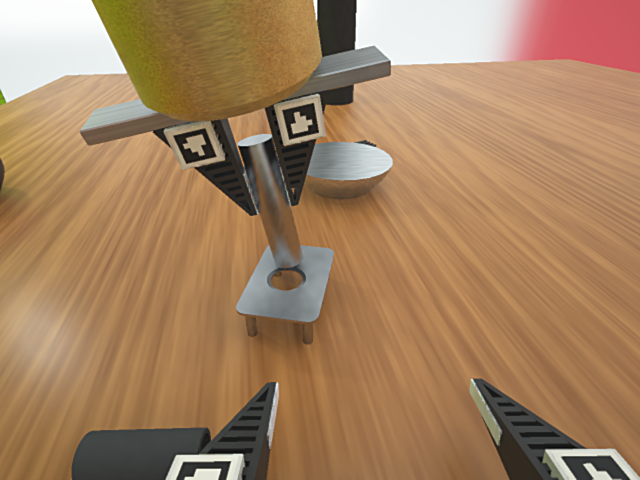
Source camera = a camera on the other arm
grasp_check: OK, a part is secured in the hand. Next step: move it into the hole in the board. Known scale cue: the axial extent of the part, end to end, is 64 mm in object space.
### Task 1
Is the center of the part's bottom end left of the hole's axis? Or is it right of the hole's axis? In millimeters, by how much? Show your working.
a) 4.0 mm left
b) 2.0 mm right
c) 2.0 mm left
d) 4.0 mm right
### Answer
Tip at [289, 259], hole at [286, 278]
Gap along the axis ≈ 3.3 mm
Pushed straight in, it lands at [289, 264]
Its miss has a component of 3.9 px right
Scale that way ≈ 1.95 px/mm
Offset = 3.9 / 1.95 = 2.0 mm
Answer: b
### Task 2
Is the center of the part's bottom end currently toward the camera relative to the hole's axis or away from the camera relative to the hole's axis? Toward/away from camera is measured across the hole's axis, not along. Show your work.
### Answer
Tip at [289, 259], hole at [286, 278]
Gap along the axis ≈ 3.3 mm
Pushed straight in, it lands at [289, 264]
Its miss has a component of 14.1 px away from the camera
Scale that way ≈ 1.21 px/mm
Offset = 14.1 / 1.21 = 11.7 mm
Answer: away
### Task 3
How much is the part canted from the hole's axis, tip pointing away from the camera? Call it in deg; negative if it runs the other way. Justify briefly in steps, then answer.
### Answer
If it were straight, the part would be seen about 53° from end-on
It's seen about 57° from end-on
Its top leans 57 - 53 = 4° away from the camera, so its tip points toward the camera
Answer: -4
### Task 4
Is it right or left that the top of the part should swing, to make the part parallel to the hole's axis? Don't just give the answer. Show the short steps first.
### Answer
Tip at [289, 259]
50 mm back along its center line: [263, 169]
If it were straight, that would be at [283, 169]
The difference has a component of 20.6 px left
At about 2.24 px/mm, that's 20.6 / 2.24 = 9.2 mm
Its top leans asin(9.2 / 50) = 11° that way, so its tip points right
Answer: right
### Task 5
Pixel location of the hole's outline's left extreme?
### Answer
[270, 279]
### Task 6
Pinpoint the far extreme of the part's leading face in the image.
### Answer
[288, 251]
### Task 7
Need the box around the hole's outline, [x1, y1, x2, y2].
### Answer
[270, 268, 302, 289]
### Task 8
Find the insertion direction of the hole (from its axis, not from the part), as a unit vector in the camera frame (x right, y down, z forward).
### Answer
[0.00, 0.83, 0.56]
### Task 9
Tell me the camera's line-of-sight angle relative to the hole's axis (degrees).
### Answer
50 degrees
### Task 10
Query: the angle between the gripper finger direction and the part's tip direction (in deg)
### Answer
12 degrees
